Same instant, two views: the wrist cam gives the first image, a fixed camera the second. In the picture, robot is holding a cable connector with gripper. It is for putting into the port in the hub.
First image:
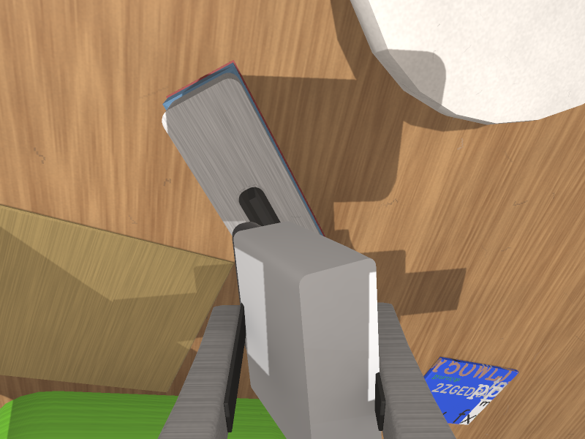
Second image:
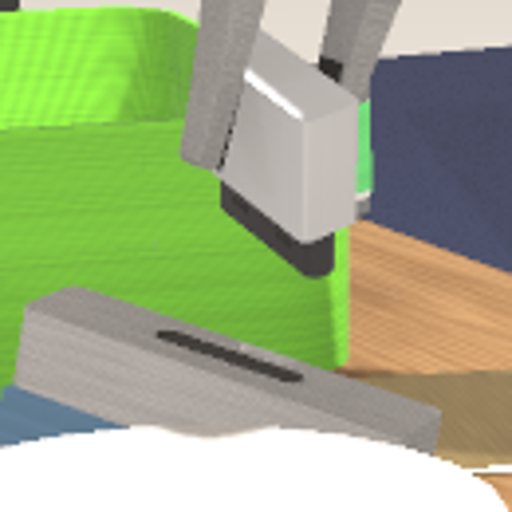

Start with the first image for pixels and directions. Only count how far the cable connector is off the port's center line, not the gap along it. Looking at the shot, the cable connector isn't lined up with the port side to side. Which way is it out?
Left

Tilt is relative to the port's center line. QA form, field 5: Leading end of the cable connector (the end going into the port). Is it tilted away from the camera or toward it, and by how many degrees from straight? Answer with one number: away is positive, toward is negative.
7°

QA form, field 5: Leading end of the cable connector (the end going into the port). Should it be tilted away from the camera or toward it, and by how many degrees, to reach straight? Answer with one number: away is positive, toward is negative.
-7°

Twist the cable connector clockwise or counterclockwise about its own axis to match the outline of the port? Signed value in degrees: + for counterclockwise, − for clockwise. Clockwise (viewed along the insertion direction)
24

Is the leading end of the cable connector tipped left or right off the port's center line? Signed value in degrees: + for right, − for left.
-19
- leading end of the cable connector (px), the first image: (252, 289)
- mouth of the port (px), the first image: (274, 237)
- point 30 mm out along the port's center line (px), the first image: (291, 304)
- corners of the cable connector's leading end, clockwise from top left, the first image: (230, 225), (259, 219), (272, 346), (245, 355)
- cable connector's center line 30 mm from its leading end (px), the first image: (327, 357)
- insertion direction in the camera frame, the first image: [-0.14, -0.39, 0.91]
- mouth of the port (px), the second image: (228, 356)
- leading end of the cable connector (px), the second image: (276, 237)
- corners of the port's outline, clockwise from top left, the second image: (149, 335), (166, 327), (309, 376), (292, 385)
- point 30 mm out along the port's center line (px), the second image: (257, 194)
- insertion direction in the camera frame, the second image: [-0.16, 0.95, 0.28]
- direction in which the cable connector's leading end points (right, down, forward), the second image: [0.02, 0.82, 0.57]
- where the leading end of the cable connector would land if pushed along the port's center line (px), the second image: (255, 350)
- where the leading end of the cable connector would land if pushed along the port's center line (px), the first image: (247, 243)

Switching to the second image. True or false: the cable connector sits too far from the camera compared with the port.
True

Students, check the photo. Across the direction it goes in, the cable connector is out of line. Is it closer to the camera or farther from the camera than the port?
Farther

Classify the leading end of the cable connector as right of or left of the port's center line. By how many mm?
right, 4.5 mm

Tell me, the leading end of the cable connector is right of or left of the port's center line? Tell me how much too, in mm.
right, 4.5 mm
